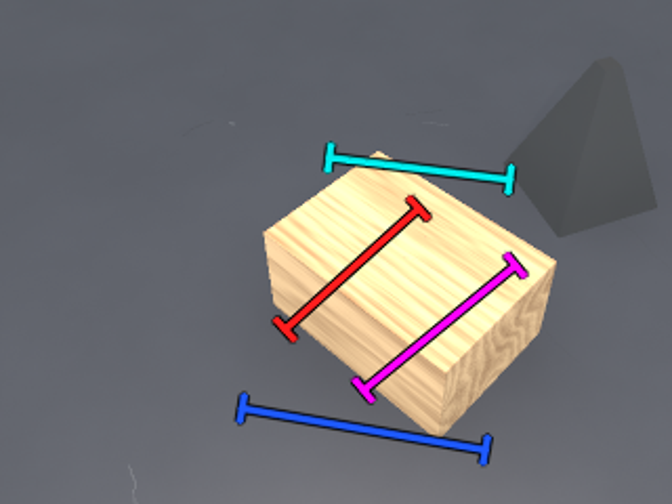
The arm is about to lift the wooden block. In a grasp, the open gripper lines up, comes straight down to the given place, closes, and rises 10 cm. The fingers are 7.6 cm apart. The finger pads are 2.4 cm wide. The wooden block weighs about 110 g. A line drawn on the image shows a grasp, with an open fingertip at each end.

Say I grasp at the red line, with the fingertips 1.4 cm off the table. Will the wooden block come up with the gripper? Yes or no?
Yes
